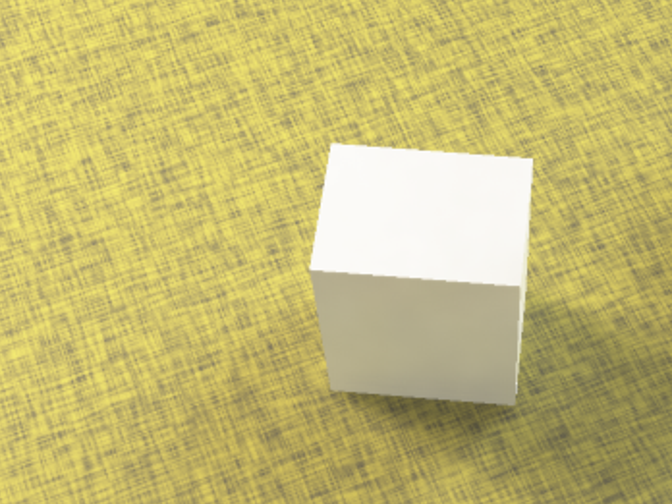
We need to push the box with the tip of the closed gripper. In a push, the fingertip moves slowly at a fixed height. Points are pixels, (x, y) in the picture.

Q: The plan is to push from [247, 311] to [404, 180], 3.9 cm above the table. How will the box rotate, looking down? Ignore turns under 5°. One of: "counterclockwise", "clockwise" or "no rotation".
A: clockwise
